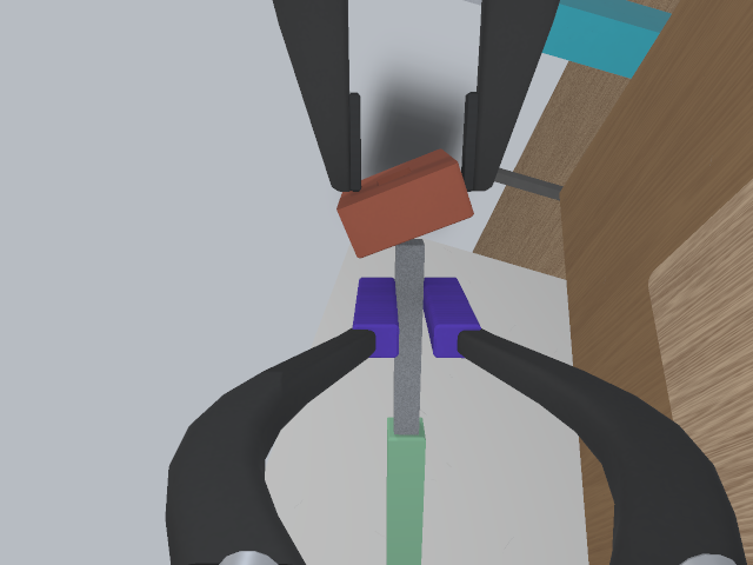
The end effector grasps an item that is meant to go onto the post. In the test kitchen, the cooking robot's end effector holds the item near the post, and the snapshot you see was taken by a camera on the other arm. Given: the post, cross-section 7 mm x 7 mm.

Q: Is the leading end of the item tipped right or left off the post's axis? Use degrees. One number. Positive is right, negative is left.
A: 21
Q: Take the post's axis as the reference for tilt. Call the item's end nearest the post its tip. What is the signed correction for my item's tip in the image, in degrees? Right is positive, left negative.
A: -21°
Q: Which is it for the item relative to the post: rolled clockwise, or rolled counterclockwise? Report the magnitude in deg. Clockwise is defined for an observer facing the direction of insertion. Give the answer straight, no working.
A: 0°
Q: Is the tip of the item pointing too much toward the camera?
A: No
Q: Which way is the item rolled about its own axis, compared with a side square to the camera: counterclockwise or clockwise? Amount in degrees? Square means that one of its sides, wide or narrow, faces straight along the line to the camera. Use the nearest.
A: 1° clockwise
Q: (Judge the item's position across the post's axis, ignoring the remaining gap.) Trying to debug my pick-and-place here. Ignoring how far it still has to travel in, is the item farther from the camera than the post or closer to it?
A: Closer
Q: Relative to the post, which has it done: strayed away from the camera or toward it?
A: toward
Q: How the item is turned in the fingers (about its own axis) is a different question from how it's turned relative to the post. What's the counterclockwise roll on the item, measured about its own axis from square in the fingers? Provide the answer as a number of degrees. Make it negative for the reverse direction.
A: 1
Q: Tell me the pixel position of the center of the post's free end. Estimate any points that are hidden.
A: x=409, y=242
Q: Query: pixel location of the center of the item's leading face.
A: x=410, y=222
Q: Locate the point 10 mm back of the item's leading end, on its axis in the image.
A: x=396, y=183
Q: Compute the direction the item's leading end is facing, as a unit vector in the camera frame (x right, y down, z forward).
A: [0.36, 0.86, 0.35]
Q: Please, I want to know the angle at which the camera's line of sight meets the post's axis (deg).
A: 77
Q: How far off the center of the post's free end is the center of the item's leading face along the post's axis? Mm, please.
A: 5.7 mm
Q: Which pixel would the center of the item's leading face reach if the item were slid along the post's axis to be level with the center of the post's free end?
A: x=410, y=245
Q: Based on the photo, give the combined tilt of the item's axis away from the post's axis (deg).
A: 22
